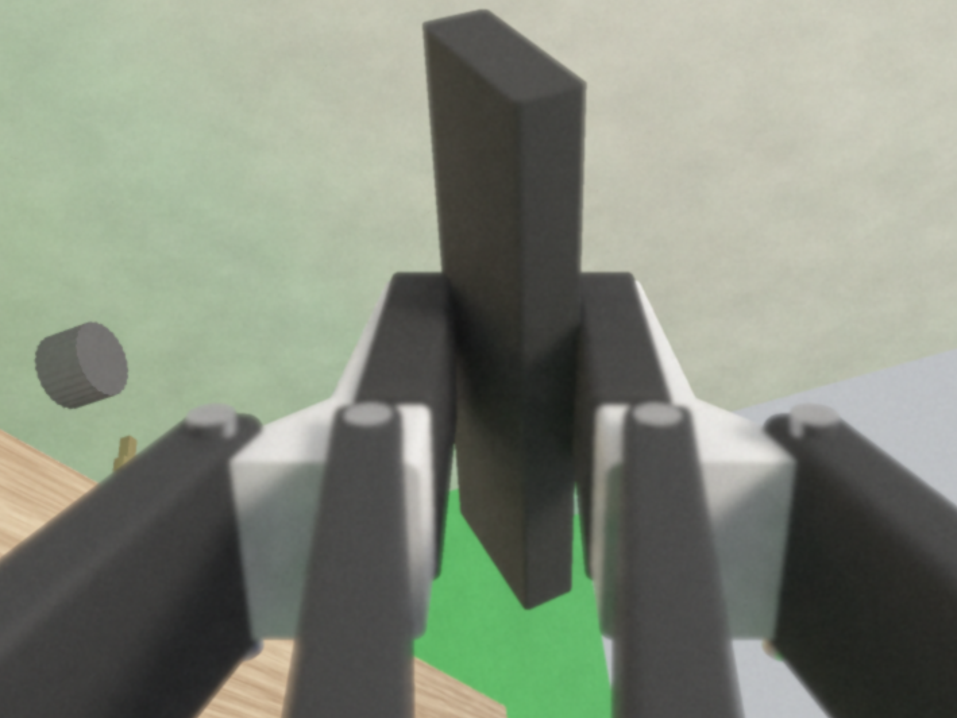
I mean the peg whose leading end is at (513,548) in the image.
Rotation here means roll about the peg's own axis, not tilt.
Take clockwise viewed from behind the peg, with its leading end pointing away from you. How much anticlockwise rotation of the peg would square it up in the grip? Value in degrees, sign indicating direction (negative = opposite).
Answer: -28
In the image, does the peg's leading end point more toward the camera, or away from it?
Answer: away
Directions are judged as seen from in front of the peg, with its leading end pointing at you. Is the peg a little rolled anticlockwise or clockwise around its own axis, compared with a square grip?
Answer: clockwise
